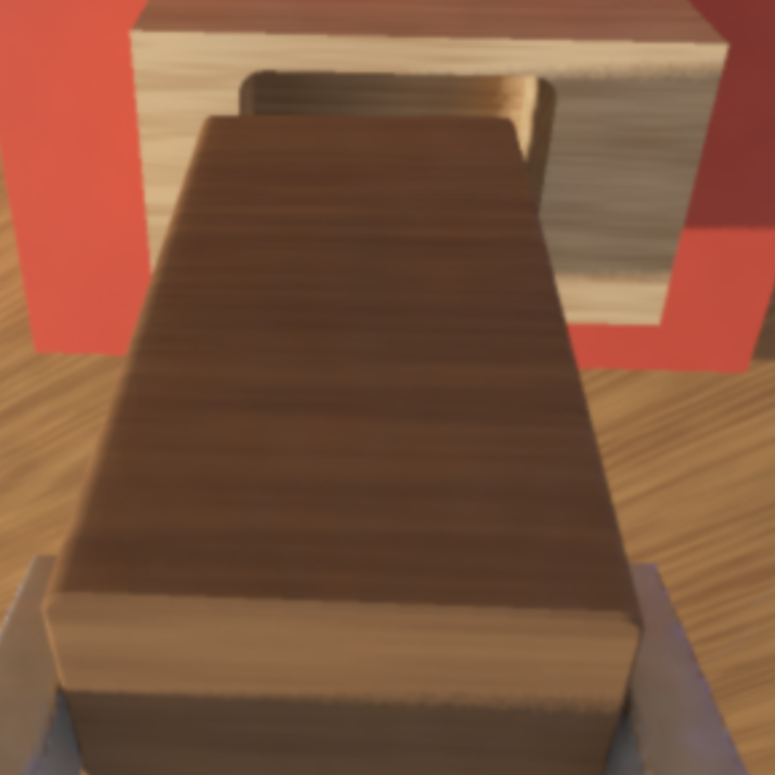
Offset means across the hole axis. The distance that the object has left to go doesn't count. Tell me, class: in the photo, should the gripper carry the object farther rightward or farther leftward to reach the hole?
It should carry it farther rightward.

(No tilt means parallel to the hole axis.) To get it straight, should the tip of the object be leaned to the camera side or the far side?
Lean it 1.5° to the far side.

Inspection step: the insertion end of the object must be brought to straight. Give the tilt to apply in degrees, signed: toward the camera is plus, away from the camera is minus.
-1.5°

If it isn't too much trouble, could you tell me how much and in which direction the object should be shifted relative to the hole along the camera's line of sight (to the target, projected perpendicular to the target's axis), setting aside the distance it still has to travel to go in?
1 mm away from the camera
